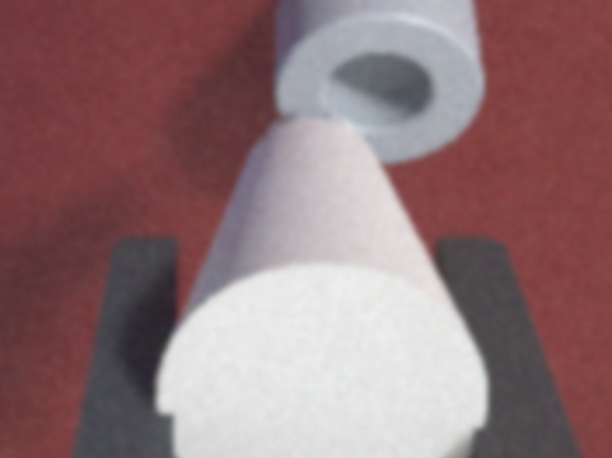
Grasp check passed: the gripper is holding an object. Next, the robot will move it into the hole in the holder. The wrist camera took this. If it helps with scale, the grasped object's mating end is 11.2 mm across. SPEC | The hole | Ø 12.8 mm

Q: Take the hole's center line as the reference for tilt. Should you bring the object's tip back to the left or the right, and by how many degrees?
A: The right, 2°
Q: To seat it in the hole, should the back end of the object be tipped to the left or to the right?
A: left
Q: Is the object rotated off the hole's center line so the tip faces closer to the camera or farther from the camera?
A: farther
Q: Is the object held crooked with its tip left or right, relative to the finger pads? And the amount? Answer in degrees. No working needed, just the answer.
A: right, 3°
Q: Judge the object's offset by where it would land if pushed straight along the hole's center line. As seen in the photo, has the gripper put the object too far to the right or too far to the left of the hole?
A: It has put it too far to the left.
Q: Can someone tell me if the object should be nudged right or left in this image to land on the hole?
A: It should be nudged right.
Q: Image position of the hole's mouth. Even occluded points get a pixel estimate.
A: (378, 94)
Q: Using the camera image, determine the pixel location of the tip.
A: (310, 148)
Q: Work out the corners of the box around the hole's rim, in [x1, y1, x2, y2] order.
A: [325, 56, 431, 131]
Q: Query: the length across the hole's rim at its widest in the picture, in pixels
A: 106 px
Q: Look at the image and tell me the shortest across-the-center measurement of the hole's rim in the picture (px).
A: 76 px
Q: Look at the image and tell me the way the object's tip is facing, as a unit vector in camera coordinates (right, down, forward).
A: [0.05, -0.46, 0.89]
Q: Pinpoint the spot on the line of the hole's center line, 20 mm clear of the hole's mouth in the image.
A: (384, 218)
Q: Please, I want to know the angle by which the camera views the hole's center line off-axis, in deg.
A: 44°
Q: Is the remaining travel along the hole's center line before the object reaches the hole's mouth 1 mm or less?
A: no
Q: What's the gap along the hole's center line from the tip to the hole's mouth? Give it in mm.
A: 9.5 mm
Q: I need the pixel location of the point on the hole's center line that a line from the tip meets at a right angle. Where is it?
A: (381, 151)
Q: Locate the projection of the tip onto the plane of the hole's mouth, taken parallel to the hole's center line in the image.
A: (310, 92)
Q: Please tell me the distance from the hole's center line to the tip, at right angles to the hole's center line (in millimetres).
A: 8.3 mm
